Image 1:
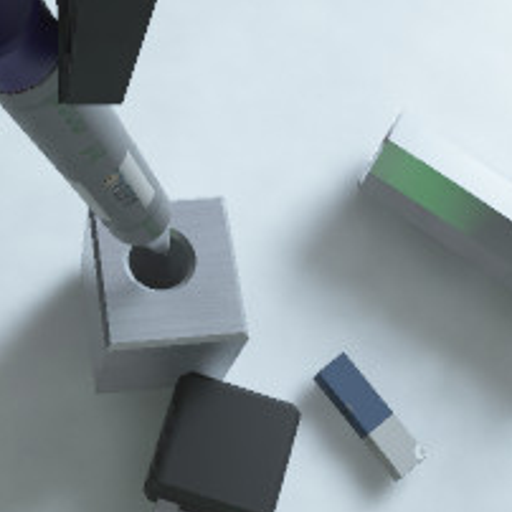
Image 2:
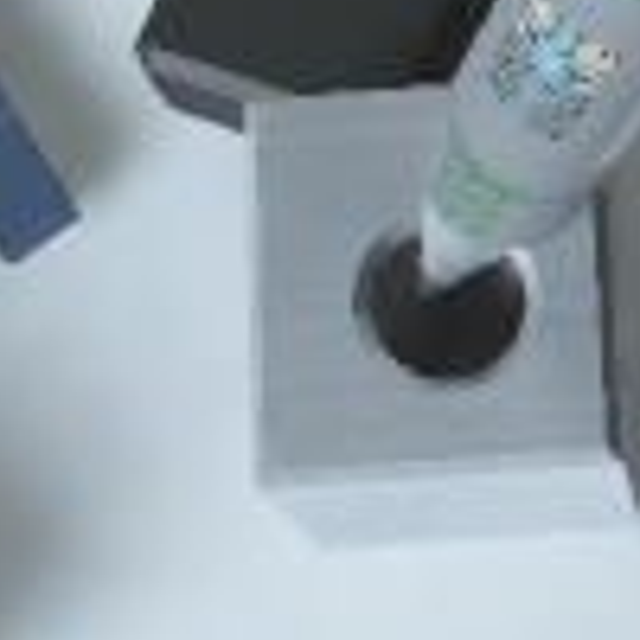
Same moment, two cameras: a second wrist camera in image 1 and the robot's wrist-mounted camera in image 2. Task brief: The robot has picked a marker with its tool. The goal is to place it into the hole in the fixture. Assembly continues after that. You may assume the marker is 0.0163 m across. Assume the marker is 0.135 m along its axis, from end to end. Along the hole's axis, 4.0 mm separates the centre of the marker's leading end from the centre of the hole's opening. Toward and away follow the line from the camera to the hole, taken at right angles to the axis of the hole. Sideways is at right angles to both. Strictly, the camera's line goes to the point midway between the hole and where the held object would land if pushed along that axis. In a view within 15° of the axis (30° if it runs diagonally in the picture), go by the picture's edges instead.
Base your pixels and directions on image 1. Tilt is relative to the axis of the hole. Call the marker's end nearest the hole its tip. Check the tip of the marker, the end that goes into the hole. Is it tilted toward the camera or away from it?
Away from it

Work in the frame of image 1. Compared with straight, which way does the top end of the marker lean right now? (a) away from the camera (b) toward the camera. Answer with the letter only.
b

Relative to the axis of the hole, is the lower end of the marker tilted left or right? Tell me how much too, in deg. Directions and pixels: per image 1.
16° right
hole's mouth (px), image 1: (159, 259)
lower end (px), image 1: (167, 253)
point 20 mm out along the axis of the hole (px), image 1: (168, 228)
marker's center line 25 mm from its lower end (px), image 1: (147, 225)
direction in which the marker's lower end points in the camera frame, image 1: [0.33, 0.18, 0.92]
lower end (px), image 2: (425, 289)
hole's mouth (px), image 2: (445, 299)
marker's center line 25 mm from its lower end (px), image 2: (480, 205)
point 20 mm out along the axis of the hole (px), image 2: (422, 250)
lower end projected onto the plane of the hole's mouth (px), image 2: (430, 298)
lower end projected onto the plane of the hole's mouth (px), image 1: (165, 259)
